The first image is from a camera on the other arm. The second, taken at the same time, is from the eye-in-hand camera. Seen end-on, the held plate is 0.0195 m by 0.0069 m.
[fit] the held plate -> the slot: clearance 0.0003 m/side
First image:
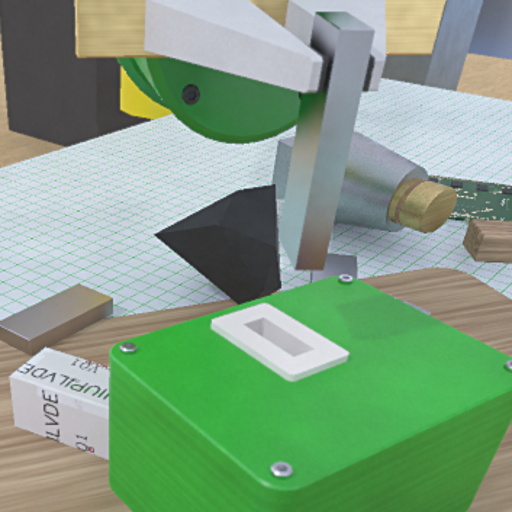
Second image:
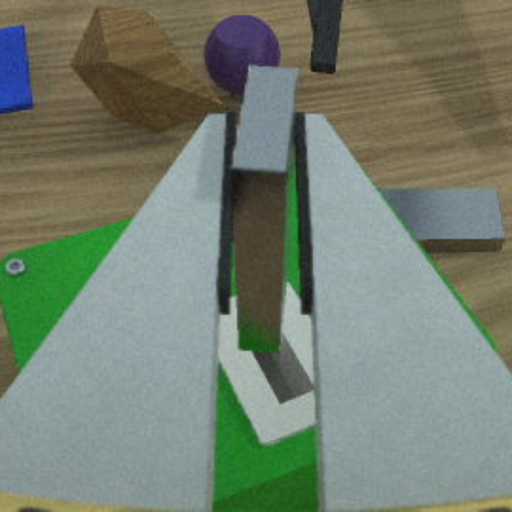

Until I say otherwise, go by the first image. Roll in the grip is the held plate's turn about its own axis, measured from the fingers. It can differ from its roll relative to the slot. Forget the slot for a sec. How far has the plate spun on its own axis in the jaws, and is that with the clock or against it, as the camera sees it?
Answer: 6 degrees with the clock
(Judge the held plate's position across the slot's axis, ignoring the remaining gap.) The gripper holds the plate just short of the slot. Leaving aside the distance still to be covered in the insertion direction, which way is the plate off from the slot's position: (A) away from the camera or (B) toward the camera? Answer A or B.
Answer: A
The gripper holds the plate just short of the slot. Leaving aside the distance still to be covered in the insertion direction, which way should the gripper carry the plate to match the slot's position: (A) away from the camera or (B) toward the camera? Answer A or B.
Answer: B
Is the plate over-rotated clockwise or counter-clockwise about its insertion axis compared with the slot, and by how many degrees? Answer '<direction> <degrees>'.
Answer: clockwise 30
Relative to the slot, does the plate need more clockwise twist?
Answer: No.
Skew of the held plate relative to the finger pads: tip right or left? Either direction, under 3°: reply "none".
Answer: none
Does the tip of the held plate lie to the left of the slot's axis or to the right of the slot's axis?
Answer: Right
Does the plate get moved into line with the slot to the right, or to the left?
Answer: left
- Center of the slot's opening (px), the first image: [278, 336]
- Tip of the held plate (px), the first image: [299, 253]
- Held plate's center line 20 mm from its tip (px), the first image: [316, 166]
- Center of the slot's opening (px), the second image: [275, 356]
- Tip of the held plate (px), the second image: [265, 304]
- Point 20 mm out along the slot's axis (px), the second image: [276, 305]
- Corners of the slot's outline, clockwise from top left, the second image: [237, 324], [271, 311], [315, 389], [280, 404]
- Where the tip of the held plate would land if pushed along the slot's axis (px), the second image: [265, 360]
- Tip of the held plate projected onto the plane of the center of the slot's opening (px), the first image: [284, 334]
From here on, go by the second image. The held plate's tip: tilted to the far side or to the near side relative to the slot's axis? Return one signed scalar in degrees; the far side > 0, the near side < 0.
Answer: 0
